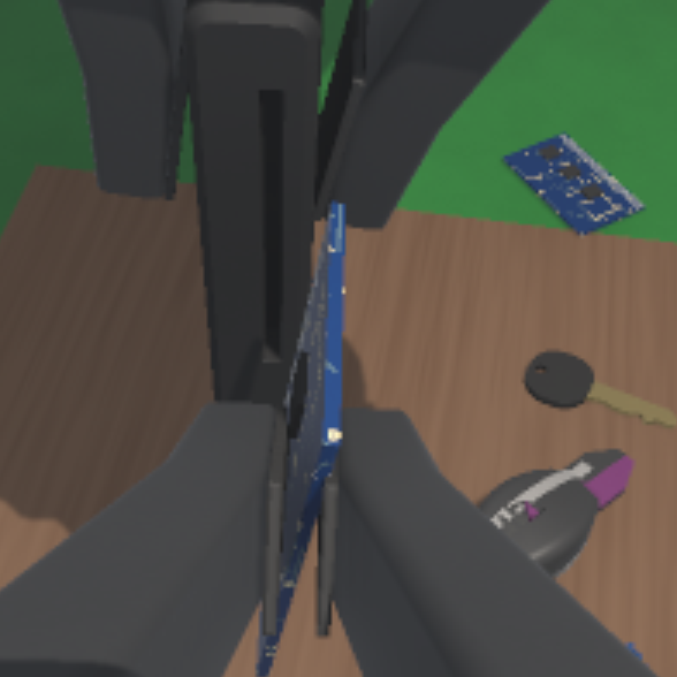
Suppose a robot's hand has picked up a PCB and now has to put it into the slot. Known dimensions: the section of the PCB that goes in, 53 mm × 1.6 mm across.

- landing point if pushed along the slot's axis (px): [307, 271]
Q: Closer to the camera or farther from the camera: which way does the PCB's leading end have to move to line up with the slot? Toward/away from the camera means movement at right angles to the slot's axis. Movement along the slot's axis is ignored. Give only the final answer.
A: closer
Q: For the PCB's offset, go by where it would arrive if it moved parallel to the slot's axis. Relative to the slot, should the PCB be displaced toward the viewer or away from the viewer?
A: Toward the viewer
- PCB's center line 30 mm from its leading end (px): [291, 564]
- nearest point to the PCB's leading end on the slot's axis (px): [264, 331]
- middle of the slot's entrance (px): [271, 246]
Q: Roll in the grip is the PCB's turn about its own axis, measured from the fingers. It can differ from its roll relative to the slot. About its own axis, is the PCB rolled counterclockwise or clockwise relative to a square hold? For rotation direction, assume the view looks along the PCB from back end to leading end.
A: clockwise
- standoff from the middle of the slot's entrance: 13 mm
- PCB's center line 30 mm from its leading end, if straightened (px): [288, 576]
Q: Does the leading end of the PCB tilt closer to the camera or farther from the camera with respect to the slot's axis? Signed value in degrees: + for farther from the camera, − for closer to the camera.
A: 6
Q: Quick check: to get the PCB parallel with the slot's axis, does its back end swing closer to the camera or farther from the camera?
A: farther
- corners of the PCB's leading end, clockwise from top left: [330, 205], [344, 207], [280, 467], [269, 466]
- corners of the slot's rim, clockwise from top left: [259, 91], [282, 92], [280, 362], [263, 361]
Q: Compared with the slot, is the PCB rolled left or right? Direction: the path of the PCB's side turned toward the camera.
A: right
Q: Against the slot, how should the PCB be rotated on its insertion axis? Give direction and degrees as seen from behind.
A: Anticlockwise 7°
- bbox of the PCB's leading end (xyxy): [269, 205, 344, 467]
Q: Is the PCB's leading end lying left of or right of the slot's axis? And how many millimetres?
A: right, 5 mm
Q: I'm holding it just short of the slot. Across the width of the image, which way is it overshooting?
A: To the right.
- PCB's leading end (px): [302, 354]
